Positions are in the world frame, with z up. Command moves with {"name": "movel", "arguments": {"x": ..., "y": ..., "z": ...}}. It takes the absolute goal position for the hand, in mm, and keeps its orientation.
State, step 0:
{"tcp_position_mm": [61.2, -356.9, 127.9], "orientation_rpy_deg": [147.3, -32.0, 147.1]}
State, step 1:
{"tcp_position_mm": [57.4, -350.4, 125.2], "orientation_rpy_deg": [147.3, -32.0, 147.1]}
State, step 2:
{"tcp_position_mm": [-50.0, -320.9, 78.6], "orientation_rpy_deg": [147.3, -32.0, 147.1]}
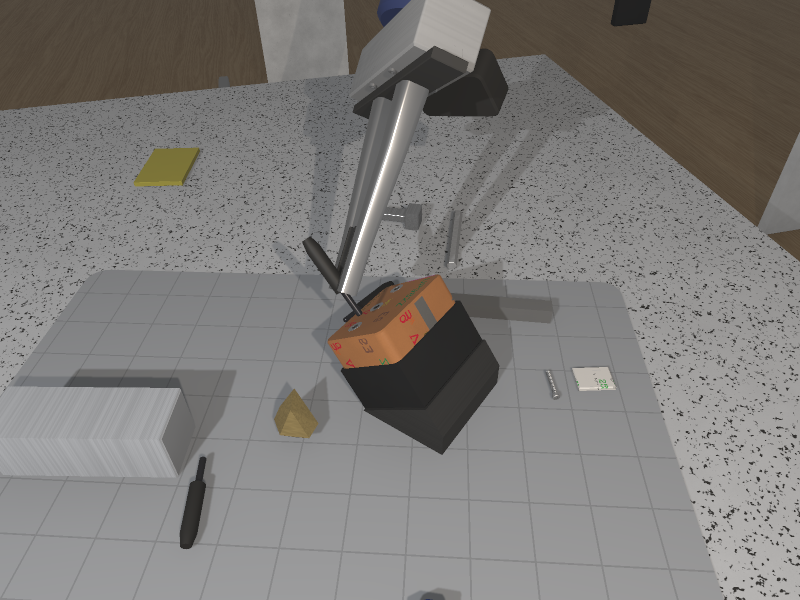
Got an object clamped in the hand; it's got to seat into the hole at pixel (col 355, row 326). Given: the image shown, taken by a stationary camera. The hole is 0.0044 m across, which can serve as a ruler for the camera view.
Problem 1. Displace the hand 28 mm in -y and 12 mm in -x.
{"name": "movel", "arguments": {"x": -62.0, "y": -348.9, "z": 78.6}}
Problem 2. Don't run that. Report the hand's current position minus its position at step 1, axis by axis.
[-107.4, 29.5, -46.6]
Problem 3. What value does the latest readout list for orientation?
[147.3, -32.0, 147.1]
